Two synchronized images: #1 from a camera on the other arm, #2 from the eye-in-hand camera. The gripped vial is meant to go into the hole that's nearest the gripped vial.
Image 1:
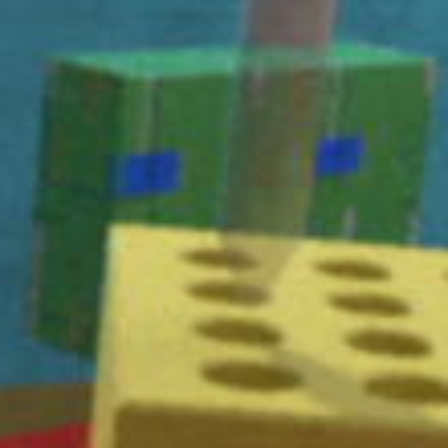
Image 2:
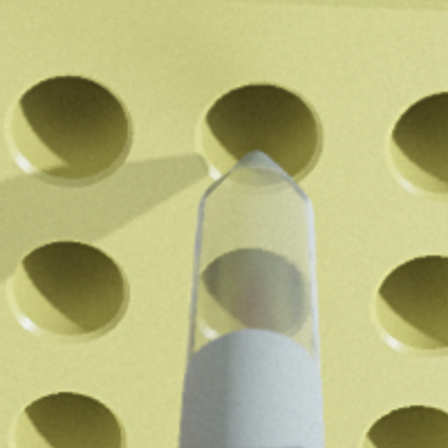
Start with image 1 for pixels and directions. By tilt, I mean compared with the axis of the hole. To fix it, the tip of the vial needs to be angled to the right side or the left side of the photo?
It needs to be angled to the right side.
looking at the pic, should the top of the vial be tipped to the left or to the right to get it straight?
left
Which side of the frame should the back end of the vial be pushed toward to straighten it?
Left
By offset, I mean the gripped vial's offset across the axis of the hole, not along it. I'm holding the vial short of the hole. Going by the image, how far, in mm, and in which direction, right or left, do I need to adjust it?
1.1 mm, left
